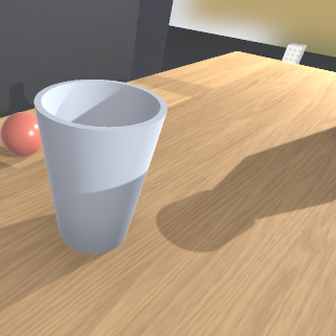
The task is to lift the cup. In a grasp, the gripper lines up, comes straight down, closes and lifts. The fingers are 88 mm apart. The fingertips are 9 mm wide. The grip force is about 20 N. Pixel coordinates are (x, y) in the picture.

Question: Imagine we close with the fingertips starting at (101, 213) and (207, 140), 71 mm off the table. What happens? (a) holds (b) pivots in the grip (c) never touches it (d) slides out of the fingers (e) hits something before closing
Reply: c
